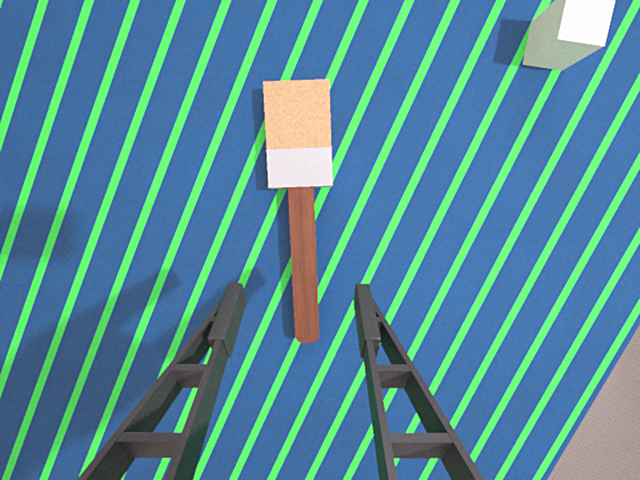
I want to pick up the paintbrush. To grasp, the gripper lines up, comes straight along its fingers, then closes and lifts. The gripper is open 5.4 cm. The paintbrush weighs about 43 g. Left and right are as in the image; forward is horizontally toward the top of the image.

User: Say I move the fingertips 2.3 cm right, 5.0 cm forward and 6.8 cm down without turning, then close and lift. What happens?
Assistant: A finger hits the paintbrush on the way in.

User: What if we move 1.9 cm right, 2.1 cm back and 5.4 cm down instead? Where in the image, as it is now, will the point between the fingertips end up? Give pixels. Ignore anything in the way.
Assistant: (332, 298)

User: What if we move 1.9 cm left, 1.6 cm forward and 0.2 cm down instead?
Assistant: (260, 260)

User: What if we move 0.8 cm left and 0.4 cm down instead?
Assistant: (284, 290)

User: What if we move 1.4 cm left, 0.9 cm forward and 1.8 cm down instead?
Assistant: (276, 268)
